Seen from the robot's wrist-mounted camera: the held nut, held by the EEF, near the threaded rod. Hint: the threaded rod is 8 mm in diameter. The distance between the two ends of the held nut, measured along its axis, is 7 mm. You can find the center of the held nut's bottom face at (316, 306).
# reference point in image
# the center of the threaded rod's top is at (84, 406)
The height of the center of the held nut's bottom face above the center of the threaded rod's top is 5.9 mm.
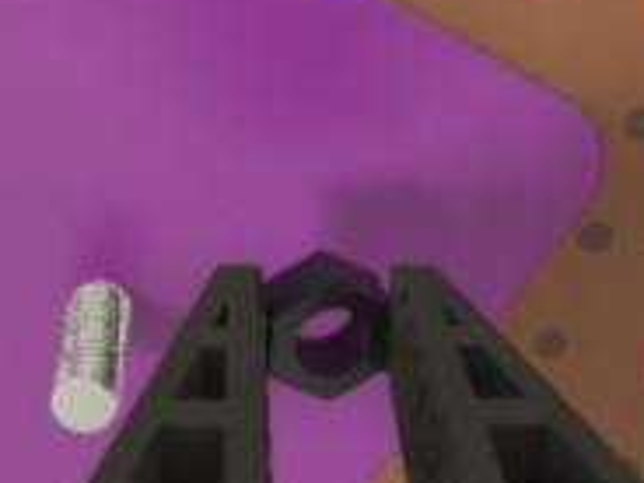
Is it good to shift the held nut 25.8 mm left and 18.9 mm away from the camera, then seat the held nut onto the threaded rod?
No. Tilt the held nut's back end 10.0° left, pivoting on its leading end. Then make that move, and slide it straight on.

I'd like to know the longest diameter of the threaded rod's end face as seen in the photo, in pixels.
65 px

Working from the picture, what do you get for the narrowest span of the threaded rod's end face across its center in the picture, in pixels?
53 px

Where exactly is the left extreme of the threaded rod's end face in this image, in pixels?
(51, 405)

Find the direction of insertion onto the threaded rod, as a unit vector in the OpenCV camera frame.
[-0.01, -0.33, 0.94]

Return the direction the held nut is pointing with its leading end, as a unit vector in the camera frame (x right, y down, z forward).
[-0.19, -0.32, 0.93]

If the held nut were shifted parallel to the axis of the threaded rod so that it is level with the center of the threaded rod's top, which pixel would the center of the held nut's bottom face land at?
(313, 274)
